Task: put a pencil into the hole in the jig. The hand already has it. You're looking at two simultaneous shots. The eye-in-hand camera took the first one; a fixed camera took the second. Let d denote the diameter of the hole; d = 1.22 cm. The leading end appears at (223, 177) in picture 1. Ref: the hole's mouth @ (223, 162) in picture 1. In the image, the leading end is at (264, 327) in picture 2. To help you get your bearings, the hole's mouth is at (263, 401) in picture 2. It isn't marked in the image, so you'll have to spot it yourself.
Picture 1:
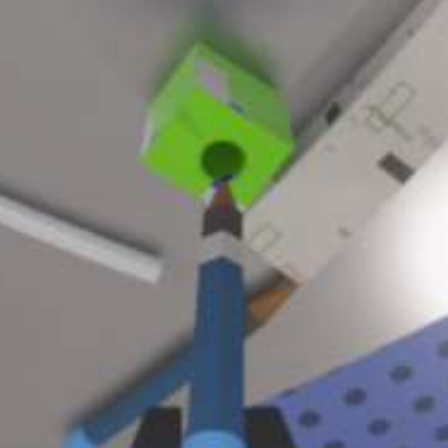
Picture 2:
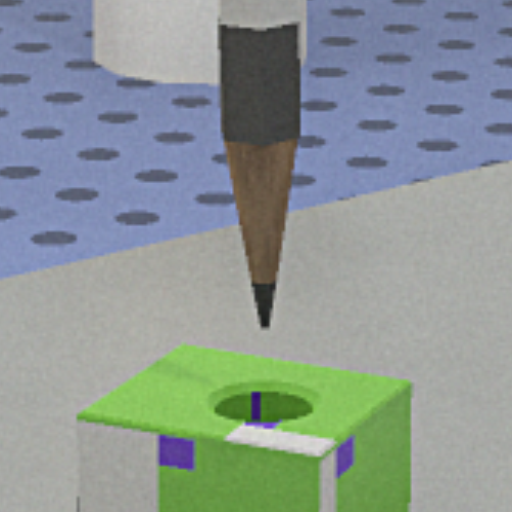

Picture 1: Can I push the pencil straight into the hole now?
Yes. It's lined up and straight, so guide it straight in.
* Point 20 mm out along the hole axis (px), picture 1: (223, 193)
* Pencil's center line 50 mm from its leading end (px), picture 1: (220, 274)
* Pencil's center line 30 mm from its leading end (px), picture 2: (259, 92)
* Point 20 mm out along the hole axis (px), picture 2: (264, 247)
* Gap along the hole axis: 9.7 mm
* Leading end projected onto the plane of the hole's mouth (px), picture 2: (264, 401)
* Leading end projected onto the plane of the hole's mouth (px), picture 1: (223, 162)
